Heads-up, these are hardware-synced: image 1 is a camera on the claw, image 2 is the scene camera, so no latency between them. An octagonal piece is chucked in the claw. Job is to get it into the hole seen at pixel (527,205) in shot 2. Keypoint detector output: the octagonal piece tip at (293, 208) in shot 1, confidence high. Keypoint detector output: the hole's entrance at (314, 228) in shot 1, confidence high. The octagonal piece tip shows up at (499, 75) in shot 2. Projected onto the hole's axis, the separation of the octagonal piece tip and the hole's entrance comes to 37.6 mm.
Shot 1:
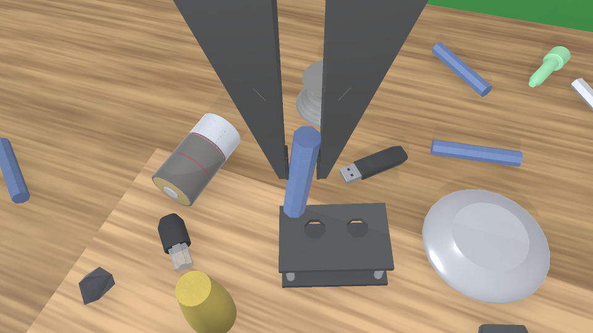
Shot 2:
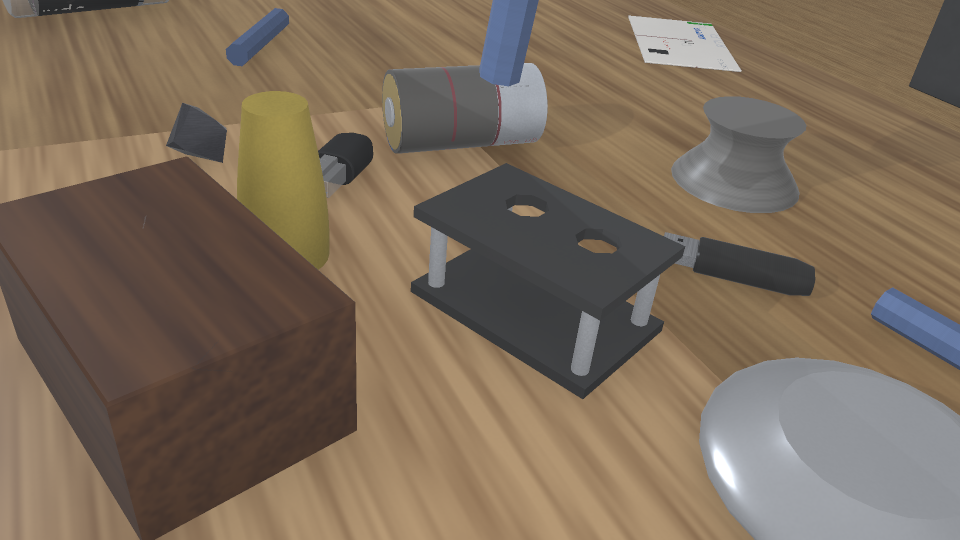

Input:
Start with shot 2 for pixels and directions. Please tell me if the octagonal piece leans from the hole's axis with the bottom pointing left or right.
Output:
left

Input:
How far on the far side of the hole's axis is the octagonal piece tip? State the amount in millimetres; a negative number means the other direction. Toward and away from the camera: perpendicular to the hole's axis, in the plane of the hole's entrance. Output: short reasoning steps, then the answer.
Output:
Shot 2: bottom at (499, 75), hole at (527, 205)
Shot 1: bottom at (293, 208), hole at (314, 228)
Let g be the gap along the axis, d the offset away from shot 2's camera, and s the offset to the right in shot 2
s ≈ -12.0 mm
In shot 2 it looks 33.4 mm out along the axis: 0.87 g + 0.49 d + 0.01 s = 33.4
In shot 1 it looks -10.6 mm across the axis (right is positive): -0.6 d + 0.8 s = -10.6
Solving: g = 37.6 mm, d = 1.7 mm
=> 1.7

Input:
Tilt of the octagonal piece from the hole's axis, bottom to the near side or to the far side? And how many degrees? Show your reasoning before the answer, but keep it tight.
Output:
If it were straight, the octagonal piece would be seen about 69° from end-on
It's seen about 64° from end-on
Its back end leans 69 - 64 = 5° to the near side, so its bottom points to the far side
=> far side, 5°

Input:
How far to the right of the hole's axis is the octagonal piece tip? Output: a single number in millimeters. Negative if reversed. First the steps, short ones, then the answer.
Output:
Bottom at (499, 75), hole at (527, 205)
Gap along the axis ≈ 37.6 mm
Pushed straight in, it lands at (487, 197)
Its miss has a component of 40.7 px left
Scale that way ≈ 3.39 px/mm
Offset = 40.7 / 3.39 = 12.0 mm
=> -12.0
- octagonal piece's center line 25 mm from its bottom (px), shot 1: (298, 183)
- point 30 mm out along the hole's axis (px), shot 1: (314, 204)
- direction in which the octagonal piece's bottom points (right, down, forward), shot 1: [-0.09, 0.54, 0.83]
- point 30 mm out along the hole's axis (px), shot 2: (540, 109)
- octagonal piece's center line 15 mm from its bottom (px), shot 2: (510, 22)
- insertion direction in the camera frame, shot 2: [-0.08, 0.82, 0.57]
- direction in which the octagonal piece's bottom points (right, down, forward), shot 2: [-0.18, 0.75, 0.64]
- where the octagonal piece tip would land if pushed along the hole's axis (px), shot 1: (297, 238)

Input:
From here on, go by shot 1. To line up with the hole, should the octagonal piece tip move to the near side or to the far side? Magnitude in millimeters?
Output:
far side, 5.3 mm

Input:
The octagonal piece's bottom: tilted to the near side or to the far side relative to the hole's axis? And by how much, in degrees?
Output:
far side, 1°
